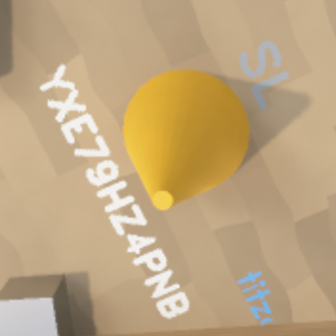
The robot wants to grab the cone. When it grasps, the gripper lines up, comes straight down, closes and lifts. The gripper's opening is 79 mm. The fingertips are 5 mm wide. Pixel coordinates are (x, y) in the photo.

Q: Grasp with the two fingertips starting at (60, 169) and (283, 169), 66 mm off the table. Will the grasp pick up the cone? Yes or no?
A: Yes
